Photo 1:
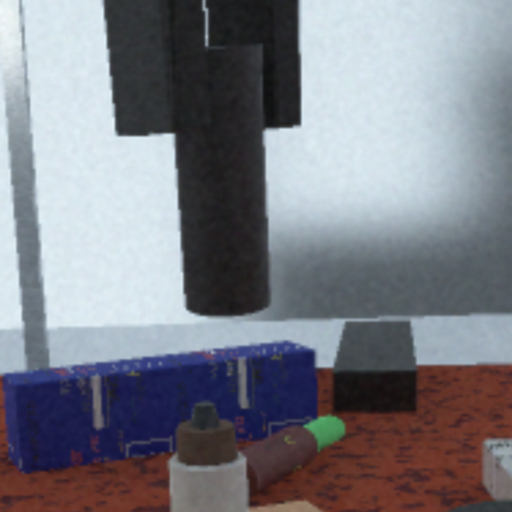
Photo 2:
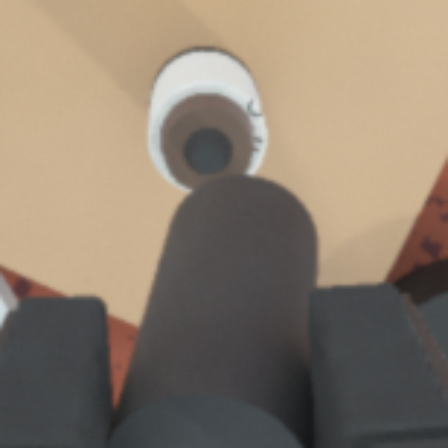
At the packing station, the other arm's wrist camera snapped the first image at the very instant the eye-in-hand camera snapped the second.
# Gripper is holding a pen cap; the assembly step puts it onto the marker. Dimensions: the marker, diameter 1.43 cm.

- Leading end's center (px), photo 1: [227, 305]
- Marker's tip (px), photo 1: [204, 404]
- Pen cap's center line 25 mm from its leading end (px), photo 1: [222, 193]
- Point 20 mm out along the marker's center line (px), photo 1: [200, 317]
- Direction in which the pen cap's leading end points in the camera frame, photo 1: [0.08, 0.95, 0.31]
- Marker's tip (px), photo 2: [208, 160]
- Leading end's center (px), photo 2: [242, 243]
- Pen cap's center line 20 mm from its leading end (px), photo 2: [231, 313]
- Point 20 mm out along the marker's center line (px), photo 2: [211, 200]
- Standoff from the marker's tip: 22.5 mm
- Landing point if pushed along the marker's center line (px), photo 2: [235, 194]
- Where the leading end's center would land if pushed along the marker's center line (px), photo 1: [232, 404]
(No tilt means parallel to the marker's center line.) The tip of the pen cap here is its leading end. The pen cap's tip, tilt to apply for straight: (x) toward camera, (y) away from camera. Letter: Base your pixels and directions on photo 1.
x
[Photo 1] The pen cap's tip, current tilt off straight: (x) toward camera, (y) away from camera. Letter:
y
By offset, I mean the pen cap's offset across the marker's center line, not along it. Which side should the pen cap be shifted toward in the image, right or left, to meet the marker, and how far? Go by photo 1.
Left, 6.2 mm
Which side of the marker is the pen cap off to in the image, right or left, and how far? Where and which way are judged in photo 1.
Right, 6.2 mm
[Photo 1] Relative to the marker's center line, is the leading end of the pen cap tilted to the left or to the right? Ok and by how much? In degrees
0.5° right
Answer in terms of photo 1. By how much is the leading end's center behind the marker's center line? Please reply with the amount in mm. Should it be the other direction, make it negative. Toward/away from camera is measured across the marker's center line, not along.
-1.0
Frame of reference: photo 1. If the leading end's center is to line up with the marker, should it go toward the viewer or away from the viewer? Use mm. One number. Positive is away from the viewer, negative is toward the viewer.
1.0
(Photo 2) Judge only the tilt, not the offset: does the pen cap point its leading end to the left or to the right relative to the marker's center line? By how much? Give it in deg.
6.4° right
